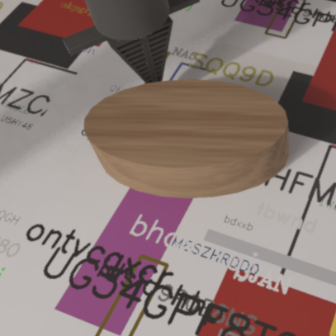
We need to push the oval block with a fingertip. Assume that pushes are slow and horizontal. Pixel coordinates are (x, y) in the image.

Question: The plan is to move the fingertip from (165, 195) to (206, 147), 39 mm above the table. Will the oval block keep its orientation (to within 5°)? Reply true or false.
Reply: false
